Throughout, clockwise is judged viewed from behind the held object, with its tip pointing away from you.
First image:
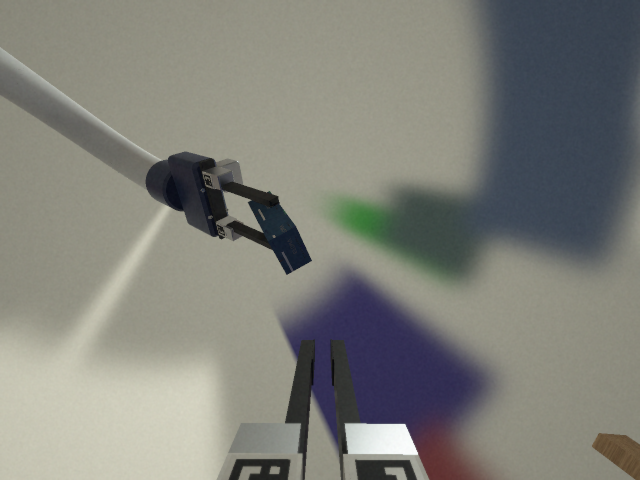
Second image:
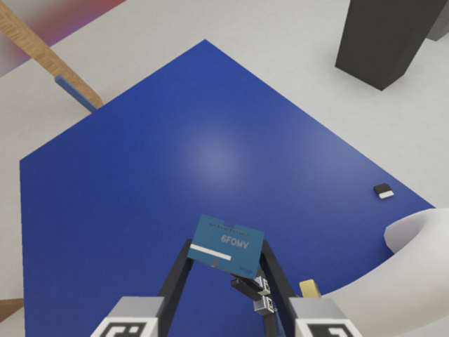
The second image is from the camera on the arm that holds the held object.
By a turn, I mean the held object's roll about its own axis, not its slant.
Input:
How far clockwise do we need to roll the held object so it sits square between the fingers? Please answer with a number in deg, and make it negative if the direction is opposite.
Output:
-16
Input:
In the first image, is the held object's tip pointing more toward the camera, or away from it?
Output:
Toward
